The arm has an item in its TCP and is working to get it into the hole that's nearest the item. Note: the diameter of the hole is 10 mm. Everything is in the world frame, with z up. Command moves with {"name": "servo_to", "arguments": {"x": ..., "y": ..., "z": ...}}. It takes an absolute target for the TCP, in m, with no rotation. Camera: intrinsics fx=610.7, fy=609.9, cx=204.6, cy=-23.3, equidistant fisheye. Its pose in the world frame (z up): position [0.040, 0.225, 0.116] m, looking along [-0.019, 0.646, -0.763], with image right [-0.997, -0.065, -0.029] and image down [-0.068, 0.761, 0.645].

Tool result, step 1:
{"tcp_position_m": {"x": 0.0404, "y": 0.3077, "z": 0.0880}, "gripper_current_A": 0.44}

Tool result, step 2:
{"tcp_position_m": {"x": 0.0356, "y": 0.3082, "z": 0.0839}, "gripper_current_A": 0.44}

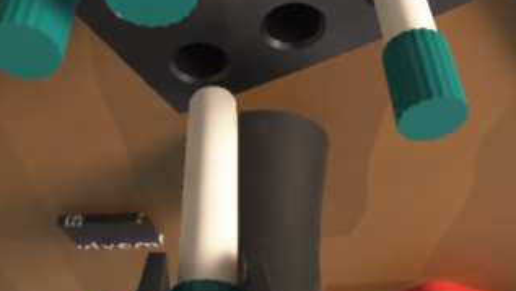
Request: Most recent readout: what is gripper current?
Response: 0.44 A
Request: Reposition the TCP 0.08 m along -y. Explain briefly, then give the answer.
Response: Now at {"x": 0.0356, "y": 0.3082, "z": 0.0839}
Move by {"x": 0.0000, "y": -0.0800, "z": 0.0000}
x: 0.0356 + 0.0000 = 0.0356
y: 0.3082 - 0.0800 = 0.2282
z: 0.0839 + 0.0000 = 0.0839
Answer: {"name": "servo_to", "arguments": {"x": 0.0356, "y": 0.2282, "z": 0.0839}}
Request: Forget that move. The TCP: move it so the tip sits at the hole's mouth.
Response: {"name": "servo_to", "arguments": {"x": 0.0381, "y": 0.3082, "z": 0.0754}}
